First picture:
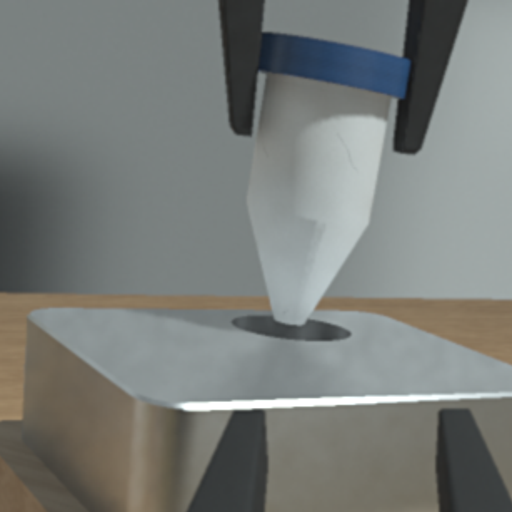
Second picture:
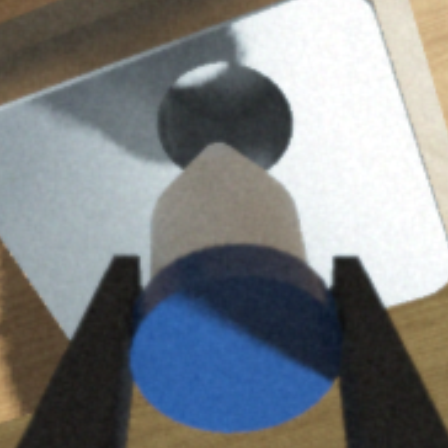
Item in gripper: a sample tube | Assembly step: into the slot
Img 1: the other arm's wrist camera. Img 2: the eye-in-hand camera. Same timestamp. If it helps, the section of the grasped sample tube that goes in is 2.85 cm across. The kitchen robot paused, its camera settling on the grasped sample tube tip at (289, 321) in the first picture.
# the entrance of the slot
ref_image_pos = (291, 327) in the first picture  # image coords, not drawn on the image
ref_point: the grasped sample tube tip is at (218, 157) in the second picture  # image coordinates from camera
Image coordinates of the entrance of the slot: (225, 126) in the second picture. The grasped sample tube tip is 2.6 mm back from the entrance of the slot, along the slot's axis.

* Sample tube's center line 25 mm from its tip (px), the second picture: (224, 224)

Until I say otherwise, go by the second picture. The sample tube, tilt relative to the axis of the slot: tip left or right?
Left
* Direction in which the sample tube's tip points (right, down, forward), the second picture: [-0.07, -0.60, 0.80]

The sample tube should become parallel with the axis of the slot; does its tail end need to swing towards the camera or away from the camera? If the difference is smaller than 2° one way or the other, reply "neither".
neither

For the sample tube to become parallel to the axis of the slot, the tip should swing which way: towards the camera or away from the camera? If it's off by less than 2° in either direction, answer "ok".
ok
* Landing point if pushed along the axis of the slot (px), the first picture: (288, 332)
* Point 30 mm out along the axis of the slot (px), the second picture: (223, 205)
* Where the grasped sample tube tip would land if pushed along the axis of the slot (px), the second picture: (218, 150)

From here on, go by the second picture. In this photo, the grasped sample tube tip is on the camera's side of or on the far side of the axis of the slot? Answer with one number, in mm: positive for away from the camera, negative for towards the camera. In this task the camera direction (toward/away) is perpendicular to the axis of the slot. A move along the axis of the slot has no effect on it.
6.1

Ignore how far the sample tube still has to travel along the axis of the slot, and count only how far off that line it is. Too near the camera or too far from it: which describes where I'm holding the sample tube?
Too far from it.
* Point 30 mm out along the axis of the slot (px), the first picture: (304, 202)

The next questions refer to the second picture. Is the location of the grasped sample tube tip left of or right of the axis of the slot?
Left
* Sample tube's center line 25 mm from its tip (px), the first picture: (307, 215)

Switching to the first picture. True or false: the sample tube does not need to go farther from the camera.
False

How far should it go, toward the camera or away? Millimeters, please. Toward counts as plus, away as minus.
-6.2 mm
